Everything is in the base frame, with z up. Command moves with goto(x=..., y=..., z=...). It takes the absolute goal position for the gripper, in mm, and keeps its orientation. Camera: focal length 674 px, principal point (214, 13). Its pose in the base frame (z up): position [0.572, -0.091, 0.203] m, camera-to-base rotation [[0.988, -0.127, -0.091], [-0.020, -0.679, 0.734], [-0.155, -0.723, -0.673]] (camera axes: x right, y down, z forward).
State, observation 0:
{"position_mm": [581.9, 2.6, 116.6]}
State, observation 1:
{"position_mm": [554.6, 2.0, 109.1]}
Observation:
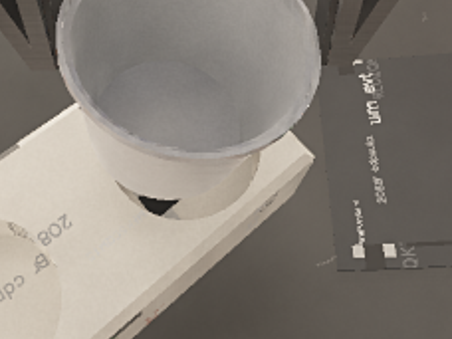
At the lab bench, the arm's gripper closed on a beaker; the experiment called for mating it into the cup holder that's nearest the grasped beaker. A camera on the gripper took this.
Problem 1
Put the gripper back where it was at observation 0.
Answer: goto(x=581.9, y=2.6, z=116.6)
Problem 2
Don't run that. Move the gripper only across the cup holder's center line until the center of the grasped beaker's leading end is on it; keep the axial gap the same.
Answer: goto(x=558.9, y=2.9, z=108.3)
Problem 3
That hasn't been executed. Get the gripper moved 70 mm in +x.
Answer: goto(x=624.6, y=2.0, z=109.1)
